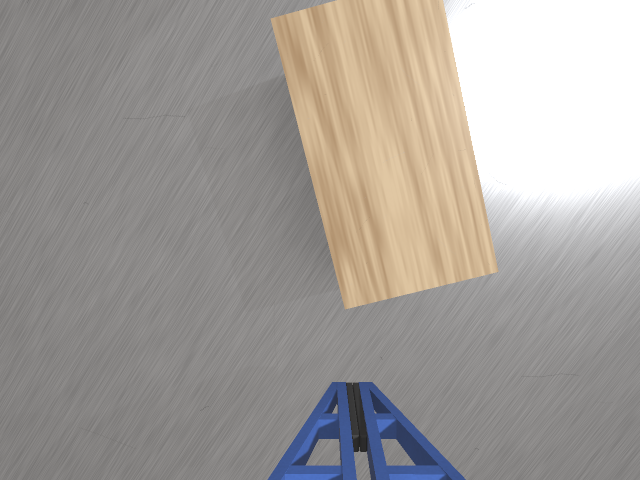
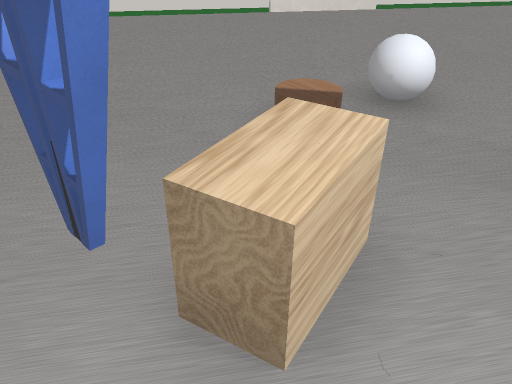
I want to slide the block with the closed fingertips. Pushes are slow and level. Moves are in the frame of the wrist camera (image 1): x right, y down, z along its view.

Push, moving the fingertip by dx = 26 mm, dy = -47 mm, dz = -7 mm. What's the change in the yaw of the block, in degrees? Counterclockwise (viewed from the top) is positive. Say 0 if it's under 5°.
7

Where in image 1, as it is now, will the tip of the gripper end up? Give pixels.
(428, 263)

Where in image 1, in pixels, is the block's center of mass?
(375, 155)

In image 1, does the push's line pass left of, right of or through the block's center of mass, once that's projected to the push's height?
Right of it

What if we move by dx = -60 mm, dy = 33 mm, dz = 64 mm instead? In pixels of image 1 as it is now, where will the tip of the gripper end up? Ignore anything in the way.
(227, 410)
